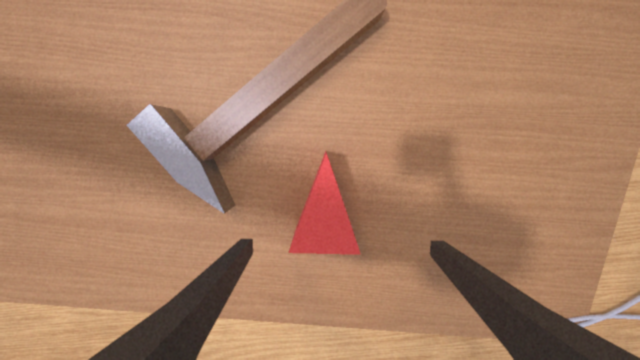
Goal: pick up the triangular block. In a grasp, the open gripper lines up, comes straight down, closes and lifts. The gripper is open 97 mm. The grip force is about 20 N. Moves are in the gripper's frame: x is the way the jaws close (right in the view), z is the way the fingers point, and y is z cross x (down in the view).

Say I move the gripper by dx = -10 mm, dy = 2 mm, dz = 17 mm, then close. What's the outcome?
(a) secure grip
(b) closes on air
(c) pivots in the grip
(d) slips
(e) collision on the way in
b

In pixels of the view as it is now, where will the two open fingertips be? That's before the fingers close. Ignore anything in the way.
[244, 236] and [401, 237]
